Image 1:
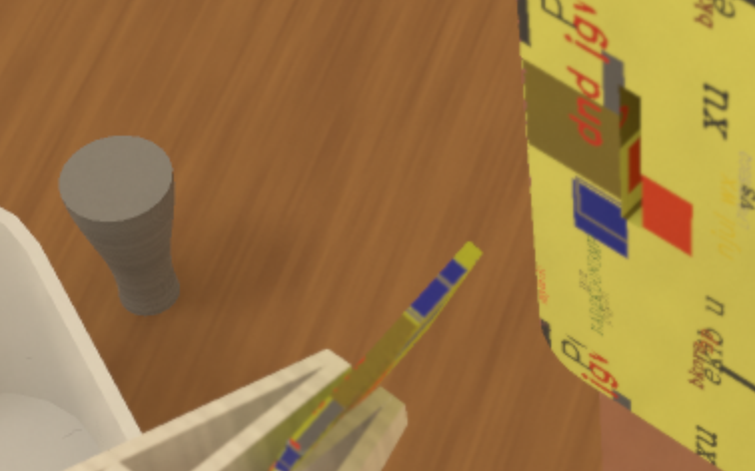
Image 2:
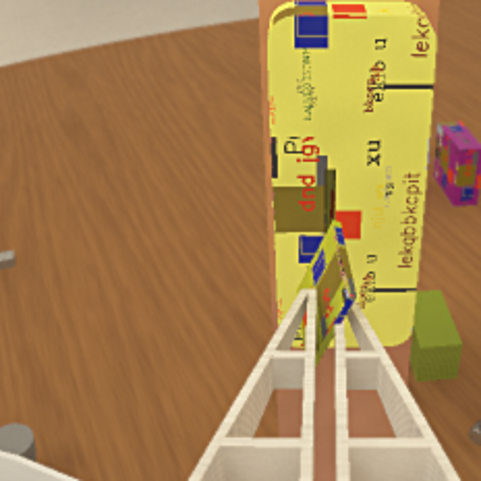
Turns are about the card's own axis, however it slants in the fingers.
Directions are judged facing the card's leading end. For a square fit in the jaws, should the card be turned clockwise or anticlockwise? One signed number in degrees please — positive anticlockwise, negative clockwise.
-24
